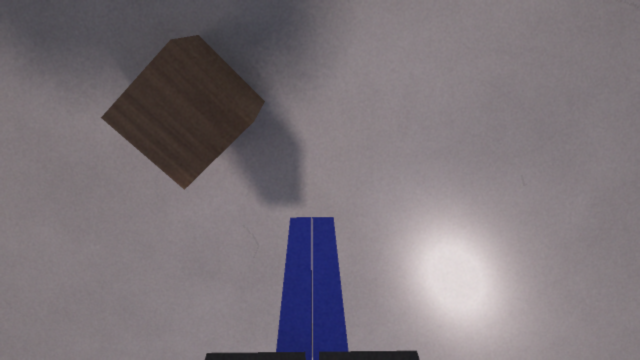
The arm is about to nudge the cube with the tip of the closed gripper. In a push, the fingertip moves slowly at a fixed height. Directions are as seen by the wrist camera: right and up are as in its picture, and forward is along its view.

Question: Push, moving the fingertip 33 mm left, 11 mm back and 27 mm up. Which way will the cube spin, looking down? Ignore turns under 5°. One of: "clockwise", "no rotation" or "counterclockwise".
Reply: clockwise
